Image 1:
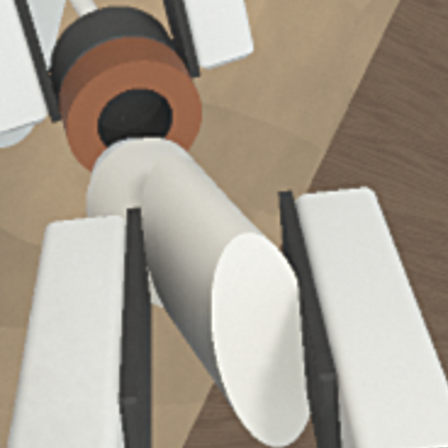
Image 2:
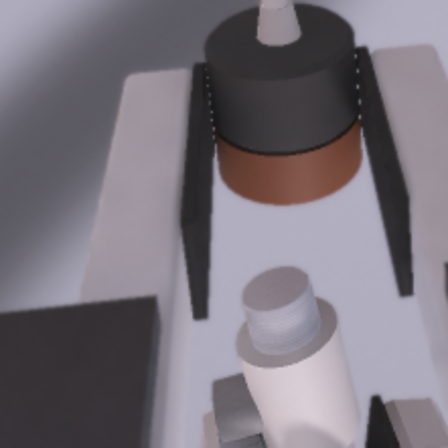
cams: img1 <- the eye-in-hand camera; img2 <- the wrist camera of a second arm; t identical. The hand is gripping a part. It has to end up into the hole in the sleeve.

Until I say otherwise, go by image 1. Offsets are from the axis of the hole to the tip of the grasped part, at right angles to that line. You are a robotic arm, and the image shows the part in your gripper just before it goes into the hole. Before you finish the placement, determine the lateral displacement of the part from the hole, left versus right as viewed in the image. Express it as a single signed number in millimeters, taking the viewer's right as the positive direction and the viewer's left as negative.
-4.3 mm
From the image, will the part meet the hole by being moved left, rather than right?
No
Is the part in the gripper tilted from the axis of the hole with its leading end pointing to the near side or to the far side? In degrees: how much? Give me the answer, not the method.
Far side, 9 degrees
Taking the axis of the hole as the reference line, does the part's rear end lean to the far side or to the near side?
Near side
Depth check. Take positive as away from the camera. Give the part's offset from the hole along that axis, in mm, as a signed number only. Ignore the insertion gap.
-5.8
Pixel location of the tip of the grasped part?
(127, 174)
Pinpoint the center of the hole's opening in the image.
(135, 122)
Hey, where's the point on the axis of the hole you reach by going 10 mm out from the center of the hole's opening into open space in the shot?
(147, 151)
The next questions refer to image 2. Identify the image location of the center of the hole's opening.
(290, 157)
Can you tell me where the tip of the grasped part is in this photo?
(275, 287)
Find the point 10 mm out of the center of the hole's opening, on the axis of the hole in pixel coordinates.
(294, 205)
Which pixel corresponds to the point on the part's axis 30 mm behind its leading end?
(315, 436)
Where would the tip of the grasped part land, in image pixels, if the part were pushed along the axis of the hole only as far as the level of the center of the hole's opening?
(263, 180)
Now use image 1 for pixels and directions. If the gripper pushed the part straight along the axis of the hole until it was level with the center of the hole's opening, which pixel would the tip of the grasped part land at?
(103, 105)
